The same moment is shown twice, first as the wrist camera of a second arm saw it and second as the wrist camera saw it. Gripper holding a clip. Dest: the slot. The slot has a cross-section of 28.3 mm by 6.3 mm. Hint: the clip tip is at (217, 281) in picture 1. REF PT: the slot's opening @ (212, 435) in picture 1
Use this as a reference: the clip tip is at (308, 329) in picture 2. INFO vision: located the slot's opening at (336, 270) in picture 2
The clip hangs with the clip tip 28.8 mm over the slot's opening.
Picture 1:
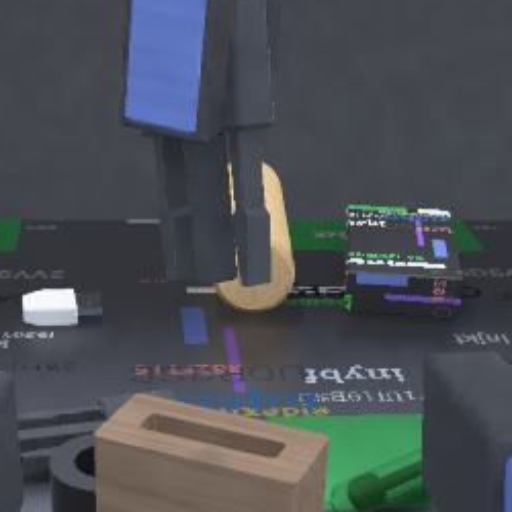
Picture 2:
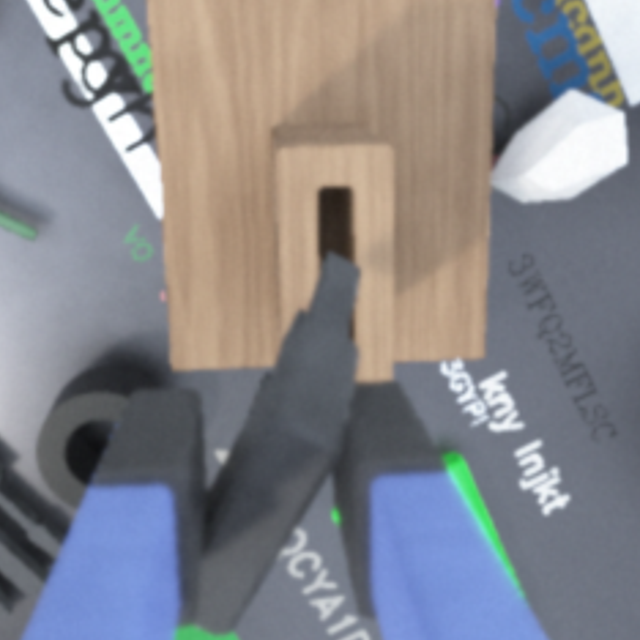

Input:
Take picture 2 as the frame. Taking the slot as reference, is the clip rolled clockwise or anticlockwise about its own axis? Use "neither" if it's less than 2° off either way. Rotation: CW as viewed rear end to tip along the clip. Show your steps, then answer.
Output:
Across its tip, its midline runs from (291, 321) to (324, 337)
Matched to the slot, that would run from (290, 328) to (326, 329)
So it's rolled about 27° clockwise
=> Clockwise
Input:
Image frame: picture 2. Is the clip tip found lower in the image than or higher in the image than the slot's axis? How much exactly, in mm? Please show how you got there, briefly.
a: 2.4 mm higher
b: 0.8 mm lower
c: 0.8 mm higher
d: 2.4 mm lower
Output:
Tip at (308, 329), slot at (336, 270)
Gap along the axis ≈ 28.8 mm
Pushed straight in, it lands at (299, 285)
Its miss has a component of 14.0 px toward the bottom of the picture
Scale that way ≈ 5.8 px/mm
Offset = 14.0 / 5.8 = 2.4 mm
=> d
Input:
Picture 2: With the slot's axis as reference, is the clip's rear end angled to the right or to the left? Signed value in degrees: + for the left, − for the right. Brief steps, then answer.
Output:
Tip at (308, 329)
30 mm back along its center line: (275, 440)
If it were straight, that would be at (321, 394)
The difference has a component of 45.8 px to the left
At about 8.32 px/mm, that's 45.8 / 8.32 = 5.5 mm
Its rear end leans asin(5.5 / 30) = 11° that way, so its tip points to the right
=> 11
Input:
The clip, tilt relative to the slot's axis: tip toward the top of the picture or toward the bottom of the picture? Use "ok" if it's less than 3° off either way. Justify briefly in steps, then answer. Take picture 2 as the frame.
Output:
Tip at (308, 329)
30 mm back along its center line: (275, 440)
If it were straight, that would be at (321, 394)
The difference has a component of 48.7 px toward the bottom of the picture
At about 7.84 px/mm, that's 48.7 / 7.84 = 6.2 mm
Its rear end leans asin(6.2 / 30) = 12° that way, so its tip points toward the top of the picture
=> Up
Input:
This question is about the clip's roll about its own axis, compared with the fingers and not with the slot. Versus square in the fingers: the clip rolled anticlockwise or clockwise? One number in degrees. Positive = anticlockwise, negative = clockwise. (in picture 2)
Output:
-26
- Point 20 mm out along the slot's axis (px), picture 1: (214, 340)
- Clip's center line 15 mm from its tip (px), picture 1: (210, 198)
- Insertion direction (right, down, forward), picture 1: [-0.04, 0.89, 0.46]
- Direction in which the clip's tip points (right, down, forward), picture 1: [0.08, 0.97, 0.22]
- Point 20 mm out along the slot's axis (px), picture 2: (347, 298)
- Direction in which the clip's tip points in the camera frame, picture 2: [0.13, -0.52, 0.85]
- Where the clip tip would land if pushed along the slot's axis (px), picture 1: (214, 418)
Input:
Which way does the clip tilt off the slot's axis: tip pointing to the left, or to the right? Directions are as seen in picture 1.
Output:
Right
